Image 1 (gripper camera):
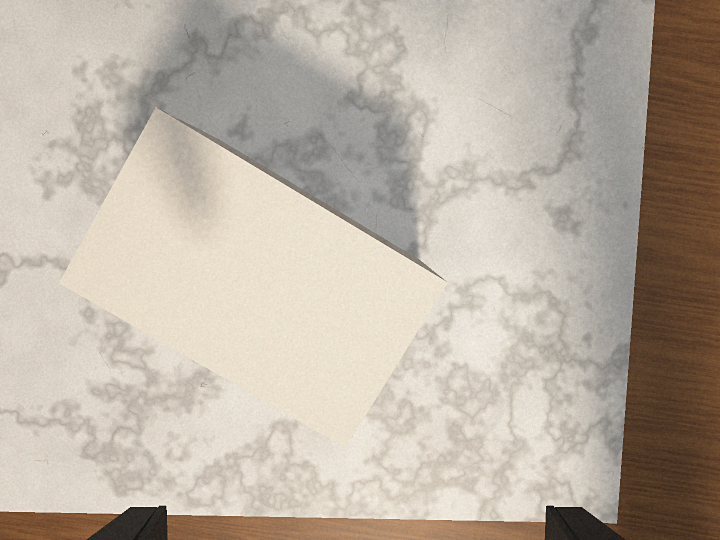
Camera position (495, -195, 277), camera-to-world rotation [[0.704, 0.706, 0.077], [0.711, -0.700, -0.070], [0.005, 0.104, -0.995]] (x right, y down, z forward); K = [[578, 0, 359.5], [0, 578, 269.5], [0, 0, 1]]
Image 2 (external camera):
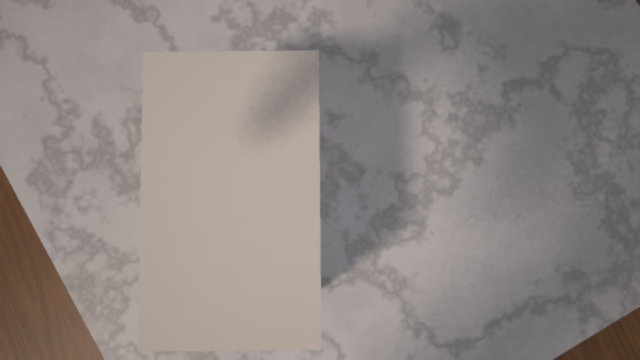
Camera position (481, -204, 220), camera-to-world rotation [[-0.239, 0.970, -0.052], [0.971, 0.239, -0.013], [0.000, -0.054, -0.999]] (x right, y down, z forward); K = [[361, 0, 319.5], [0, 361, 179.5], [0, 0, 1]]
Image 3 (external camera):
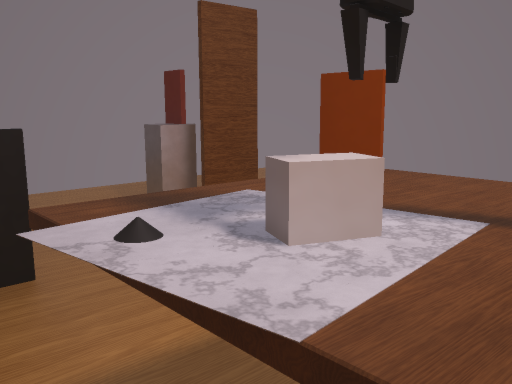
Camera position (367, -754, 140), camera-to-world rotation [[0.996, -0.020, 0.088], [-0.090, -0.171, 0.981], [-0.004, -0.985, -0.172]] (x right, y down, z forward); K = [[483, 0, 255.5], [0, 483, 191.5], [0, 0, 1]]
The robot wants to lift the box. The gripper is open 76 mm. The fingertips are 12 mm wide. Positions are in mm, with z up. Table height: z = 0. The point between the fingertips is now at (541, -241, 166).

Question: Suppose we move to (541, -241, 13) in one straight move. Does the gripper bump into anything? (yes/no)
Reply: yes

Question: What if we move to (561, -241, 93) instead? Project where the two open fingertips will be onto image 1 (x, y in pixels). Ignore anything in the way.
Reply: (284, 449) and (513, 449)

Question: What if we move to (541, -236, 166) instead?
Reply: (182, 519) and (559, 519)

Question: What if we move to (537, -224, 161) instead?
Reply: (216, 453) and (581, 453)

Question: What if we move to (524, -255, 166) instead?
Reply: (58, 523) and (435, 523)
